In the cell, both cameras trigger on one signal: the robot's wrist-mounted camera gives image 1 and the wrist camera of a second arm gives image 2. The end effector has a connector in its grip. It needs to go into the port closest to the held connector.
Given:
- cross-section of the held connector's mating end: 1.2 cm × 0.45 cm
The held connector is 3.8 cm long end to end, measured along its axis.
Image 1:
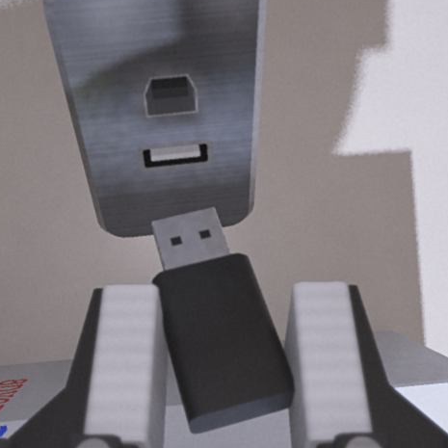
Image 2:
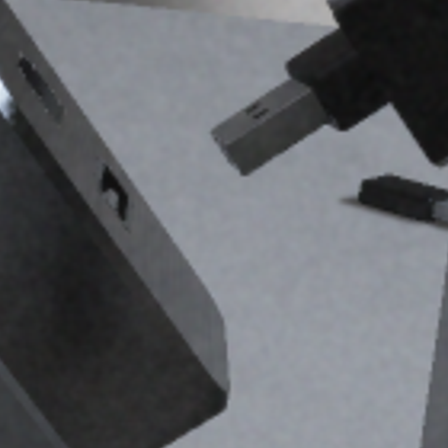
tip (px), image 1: [183, 220]
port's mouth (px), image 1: [175, 155]
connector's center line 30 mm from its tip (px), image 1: [229, 365]
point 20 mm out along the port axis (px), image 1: [186, 236]
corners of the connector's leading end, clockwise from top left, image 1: [151, 220], [214, 205], [214, 220], [153, 234]
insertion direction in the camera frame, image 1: [-0.12, -0.78, 0.61]
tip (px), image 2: [225, 153]
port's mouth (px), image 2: [114, 192]
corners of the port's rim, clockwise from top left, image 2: [104, 162], [128, 196], [124, 224], [99, 188]
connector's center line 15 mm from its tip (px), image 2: [333, 83]
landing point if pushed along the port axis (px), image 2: [130, 216]
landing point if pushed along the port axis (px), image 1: [176, 167]

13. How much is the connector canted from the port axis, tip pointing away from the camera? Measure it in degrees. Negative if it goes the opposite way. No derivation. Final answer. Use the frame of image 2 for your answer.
-8

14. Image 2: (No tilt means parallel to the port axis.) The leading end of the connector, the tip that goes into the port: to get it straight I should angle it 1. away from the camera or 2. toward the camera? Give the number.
1

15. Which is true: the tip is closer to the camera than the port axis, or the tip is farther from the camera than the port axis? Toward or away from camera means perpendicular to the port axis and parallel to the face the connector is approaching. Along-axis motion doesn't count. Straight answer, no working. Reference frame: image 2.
farther

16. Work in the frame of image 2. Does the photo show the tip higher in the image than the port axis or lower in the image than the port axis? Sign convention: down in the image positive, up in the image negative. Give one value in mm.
3.3
